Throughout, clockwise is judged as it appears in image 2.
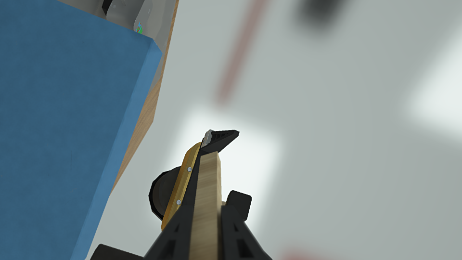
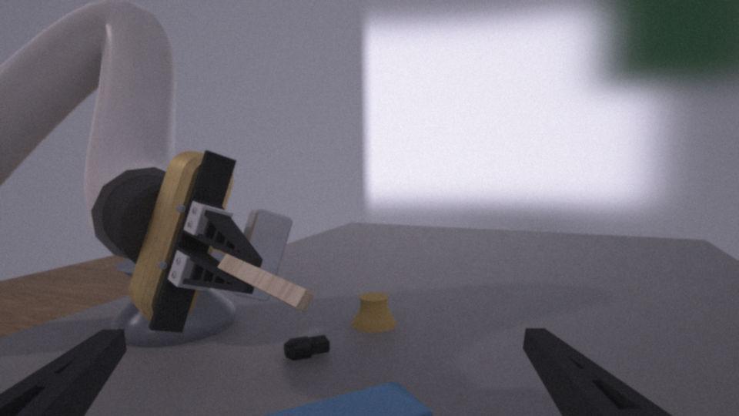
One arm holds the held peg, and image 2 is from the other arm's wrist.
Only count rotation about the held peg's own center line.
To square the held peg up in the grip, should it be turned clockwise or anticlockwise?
Anticlockwise
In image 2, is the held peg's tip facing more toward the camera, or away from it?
Toward
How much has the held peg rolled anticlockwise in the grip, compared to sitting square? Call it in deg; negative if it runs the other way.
-20
